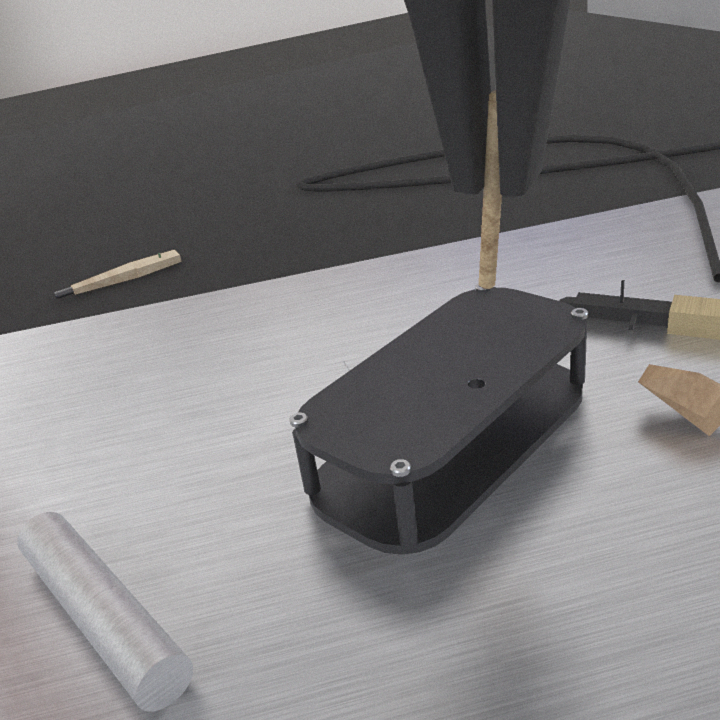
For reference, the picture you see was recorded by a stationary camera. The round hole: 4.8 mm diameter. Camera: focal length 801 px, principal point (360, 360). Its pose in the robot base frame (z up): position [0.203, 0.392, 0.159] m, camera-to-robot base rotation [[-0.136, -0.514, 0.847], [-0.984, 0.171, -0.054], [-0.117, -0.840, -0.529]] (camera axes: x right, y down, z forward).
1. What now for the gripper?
Tilt the held round peg's back end 5 deg to the left and 4 deg further from the camera, pivoting on its tip. Move the held round peg 4.0 mm to the left and 7.2 mm nearer to the camera. Then push it straight in.
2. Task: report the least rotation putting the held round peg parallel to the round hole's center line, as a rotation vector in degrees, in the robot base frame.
[-4, 5, 0]
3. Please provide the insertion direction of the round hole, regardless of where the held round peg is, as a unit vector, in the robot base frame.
[0.00, 0.00, -1.00]
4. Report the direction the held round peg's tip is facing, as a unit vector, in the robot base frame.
[0.08, 0.07, -0.99]
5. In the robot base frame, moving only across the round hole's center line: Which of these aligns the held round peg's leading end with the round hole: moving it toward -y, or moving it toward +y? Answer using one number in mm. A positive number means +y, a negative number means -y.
+5.6
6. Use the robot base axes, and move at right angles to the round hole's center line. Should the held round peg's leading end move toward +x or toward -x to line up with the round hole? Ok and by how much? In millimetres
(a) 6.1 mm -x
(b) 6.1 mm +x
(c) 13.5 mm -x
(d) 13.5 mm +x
a
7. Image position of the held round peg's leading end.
(486, 286)
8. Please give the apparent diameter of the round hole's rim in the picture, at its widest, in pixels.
17
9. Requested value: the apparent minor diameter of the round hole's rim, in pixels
10
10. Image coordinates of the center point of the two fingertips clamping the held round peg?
(498, 184)
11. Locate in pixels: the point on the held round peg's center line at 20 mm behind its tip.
(491, 219)
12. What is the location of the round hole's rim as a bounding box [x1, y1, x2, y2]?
[468, 378, 485, 388]
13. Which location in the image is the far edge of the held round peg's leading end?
(486, 283)
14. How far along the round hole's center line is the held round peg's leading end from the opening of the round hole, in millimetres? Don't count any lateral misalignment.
27.2 mm
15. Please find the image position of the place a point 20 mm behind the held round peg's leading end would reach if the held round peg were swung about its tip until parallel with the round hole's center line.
(484, 217)
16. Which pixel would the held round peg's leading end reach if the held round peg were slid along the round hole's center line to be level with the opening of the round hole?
(489, 368)
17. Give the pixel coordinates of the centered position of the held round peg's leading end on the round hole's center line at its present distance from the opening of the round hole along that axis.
(472, 299)
